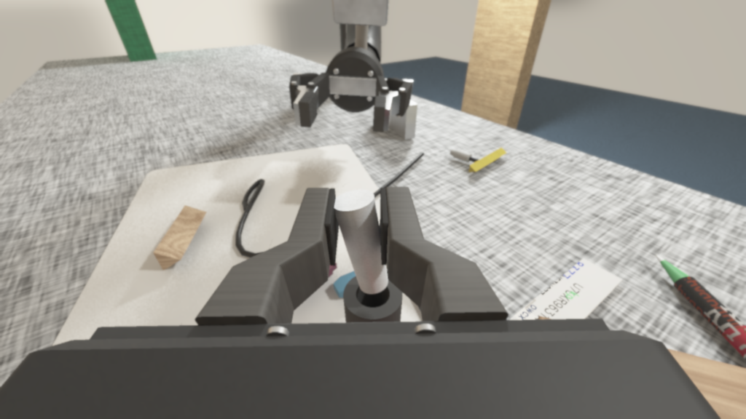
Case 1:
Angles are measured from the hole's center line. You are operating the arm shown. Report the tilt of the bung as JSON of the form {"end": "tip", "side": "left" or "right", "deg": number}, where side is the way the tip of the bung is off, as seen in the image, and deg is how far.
{"end": "tip", "side": "right", "deg": 10.1}

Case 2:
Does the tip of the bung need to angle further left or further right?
Further left

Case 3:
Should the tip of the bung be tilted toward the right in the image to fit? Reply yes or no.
no

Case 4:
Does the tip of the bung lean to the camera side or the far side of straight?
It leans to the camera side, by 4.7°.

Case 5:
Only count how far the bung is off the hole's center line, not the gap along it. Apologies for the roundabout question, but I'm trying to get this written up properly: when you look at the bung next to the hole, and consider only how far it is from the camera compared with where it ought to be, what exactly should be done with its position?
Move it farther from the camera
